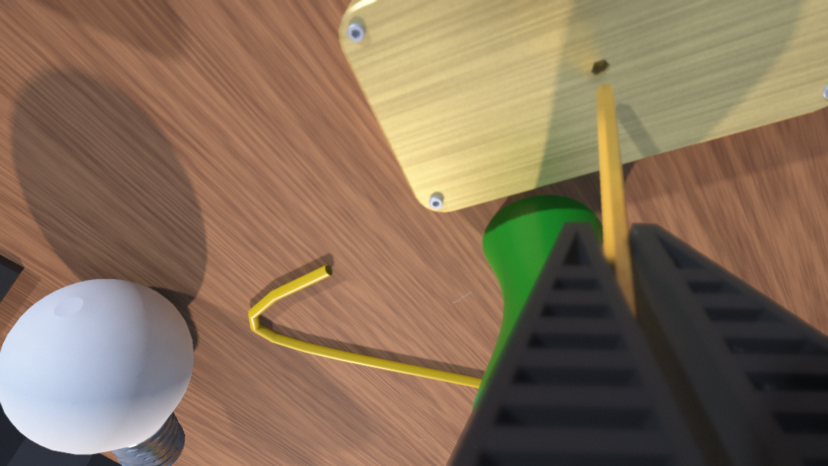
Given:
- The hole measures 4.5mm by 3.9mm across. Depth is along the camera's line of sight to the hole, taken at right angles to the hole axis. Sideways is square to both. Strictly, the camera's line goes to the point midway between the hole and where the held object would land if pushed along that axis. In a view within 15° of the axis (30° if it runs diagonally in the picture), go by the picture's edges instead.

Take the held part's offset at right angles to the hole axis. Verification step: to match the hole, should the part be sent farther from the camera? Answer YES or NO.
NO

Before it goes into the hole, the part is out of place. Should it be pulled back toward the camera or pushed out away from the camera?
Pulled back

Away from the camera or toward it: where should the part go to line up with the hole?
Toward it

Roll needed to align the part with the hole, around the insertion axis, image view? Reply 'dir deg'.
ccw 23

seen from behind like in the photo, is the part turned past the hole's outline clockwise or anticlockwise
clockwise

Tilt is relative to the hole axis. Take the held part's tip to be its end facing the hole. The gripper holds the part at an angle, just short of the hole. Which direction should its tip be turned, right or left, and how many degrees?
Left, 8 degrees
